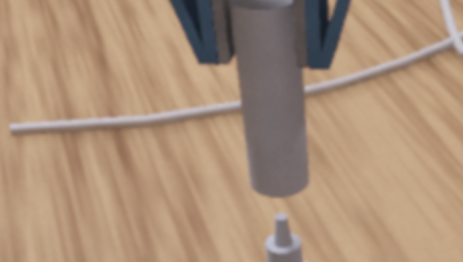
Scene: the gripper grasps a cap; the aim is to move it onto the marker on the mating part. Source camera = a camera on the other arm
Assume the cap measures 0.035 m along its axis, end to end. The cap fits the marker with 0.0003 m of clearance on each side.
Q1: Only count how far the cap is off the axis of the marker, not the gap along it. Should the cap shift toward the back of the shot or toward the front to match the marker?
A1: Toward the back
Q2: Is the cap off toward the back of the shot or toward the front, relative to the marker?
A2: Toward the front
